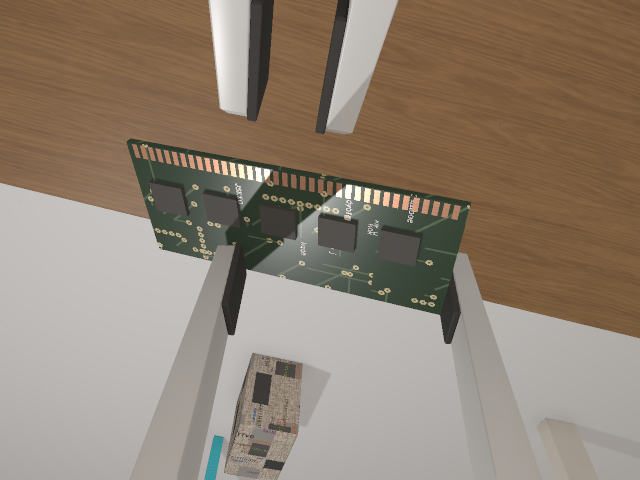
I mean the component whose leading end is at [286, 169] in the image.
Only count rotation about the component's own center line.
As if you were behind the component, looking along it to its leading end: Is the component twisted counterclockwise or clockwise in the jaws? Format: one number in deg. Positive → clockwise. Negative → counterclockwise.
-14
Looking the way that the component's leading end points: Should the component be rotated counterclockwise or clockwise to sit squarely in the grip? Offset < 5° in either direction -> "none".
clockwise
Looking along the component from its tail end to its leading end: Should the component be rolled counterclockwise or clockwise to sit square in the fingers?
clockwise
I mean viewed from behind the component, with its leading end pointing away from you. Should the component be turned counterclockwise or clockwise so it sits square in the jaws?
clockwise
